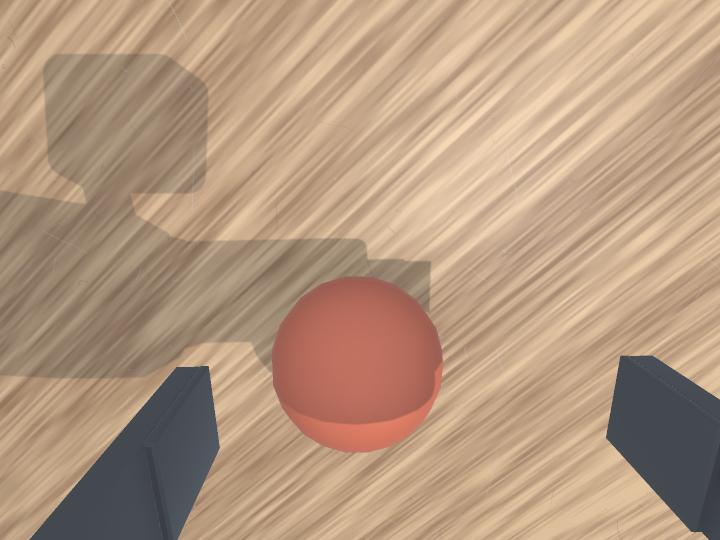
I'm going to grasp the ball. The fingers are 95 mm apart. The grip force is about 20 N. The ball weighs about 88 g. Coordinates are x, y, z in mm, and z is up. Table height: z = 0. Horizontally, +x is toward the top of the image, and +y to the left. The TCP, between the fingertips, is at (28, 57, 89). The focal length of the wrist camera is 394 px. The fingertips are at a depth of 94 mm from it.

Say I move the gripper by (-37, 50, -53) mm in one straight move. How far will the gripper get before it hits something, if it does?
About 58 mm

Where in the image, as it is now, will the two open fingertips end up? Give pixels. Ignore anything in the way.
(141, 408) and (384, 402)

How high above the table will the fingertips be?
36 mm

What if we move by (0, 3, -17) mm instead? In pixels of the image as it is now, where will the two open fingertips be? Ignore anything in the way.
(226, 371) and (565, 363)

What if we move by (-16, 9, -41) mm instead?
(234, 375) and (505, 368)

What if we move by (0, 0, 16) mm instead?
(187, 457) and (662, 444)

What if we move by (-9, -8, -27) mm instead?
(274, 379) and (579, 372)

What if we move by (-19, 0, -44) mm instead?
(261, 378) and (525, 371)

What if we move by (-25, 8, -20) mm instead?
(220, 439) and (530, 430)

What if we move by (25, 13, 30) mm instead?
(44, 384) and (679, 368)
